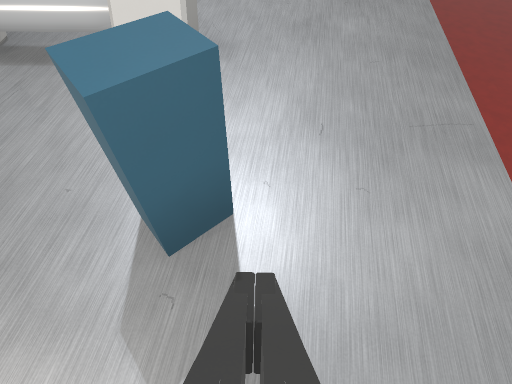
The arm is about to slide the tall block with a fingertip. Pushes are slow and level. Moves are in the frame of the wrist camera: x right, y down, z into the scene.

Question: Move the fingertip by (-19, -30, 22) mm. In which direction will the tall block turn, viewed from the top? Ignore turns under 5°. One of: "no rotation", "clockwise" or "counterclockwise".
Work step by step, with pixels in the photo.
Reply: The push goes from (254, 293) to (212, 207).
In the photo, it goes mostly up.
The center of mass is at (168, 156). Projected to the push's height, it's at (184, 206).
The push's line passes right of the center of mass.
Pushing up, right of the center of mass, turns it counterclockwise.
Answer: counterclockwise
